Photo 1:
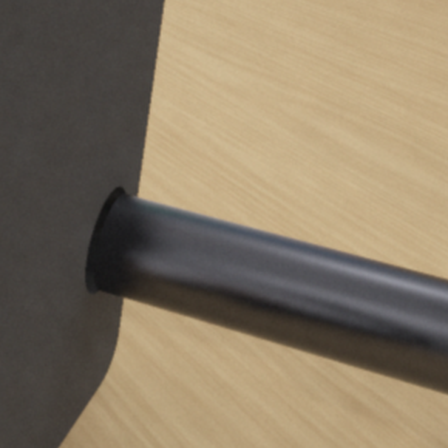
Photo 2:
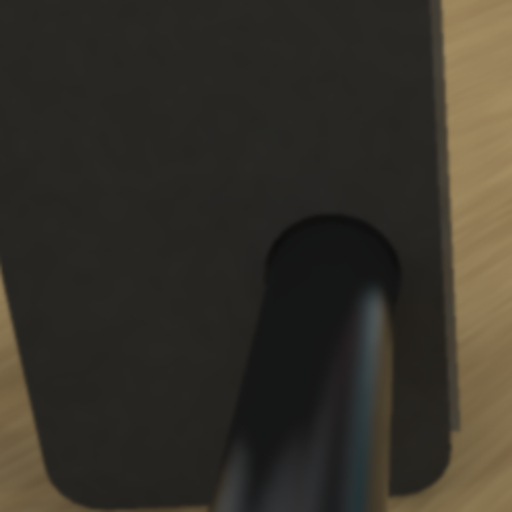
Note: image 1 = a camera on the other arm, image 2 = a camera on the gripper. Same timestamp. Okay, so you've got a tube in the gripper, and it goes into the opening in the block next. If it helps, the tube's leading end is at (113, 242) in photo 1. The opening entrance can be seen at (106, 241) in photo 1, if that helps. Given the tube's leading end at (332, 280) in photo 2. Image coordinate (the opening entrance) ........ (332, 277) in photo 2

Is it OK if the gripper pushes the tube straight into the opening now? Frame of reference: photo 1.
Yes. It's lined up and straight, so guide it straight in.
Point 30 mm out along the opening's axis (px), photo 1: (270, 287)
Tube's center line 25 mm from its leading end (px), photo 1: (248, 281)
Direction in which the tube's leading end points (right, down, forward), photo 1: [-0.92, -0.30, 0.25]
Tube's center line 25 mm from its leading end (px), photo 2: (319, 369)
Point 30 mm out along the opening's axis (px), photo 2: (317, 385)
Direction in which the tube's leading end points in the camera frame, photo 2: [-0.02, -0.43, 0.90]
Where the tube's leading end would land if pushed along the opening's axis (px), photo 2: (332, 277)
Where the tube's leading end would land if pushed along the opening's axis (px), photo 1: (106, 241)
